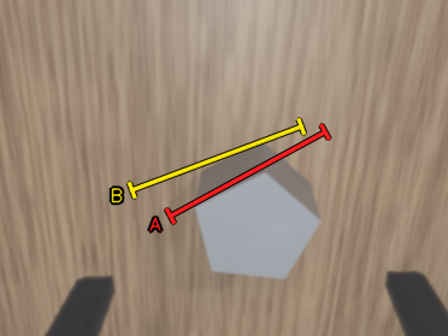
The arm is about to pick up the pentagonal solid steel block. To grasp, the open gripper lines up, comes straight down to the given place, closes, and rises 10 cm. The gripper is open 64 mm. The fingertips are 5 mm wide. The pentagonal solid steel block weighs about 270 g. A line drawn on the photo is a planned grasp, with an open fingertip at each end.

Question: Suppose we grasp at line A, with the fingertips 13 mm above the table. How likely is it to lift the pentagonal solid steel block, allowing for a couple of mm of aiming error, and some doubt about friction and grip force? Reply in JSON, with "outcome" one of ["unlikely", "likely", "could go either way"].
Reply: {"outcome": "likely"}
